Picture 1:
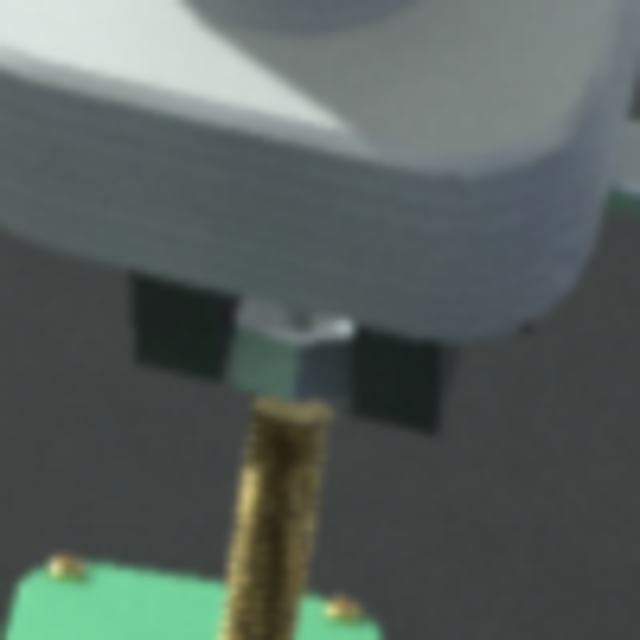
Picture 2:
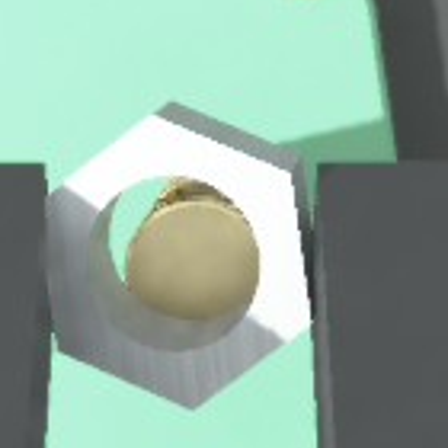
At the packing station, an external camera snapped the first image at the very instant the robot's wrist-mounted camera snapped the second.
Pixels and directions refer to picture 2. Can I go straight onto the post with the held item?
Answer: Not yet. Tilt the held item's back end 6° right and 4° up in the image, pivoting on its leading end. Shift the held item 2.7 mm down in the image. Then guide it straight on.
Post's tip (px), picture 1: (292, 407)
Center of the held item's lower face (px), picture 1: (298, 376)
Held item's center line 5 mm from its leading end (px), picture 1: (299, 340)
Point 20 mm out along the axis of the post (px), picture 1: (314, 259)
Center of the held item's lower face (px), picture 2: (191, 238)
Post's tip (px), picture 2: (195, 272)
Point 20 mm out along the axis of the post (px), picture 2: (181, 319)
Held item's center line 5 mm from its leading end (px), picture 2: (180, 252)
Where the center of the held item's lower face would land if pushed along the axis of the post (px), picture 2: (193, 232)
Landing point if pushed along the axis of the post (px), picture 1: (295, 400)
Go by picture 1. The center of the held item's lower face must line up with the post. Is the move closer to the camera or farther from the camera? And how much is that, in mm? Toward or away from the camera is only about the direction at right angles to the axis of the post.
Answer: Closer, 2.7 mm
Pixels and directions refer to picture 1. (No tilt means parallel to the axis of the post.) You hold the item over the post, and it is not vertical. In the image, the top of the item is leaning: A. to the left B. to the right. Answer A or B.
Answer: A
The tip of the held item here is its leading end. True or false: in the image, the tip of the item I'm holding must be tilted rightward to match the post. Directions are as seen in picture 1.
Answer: False
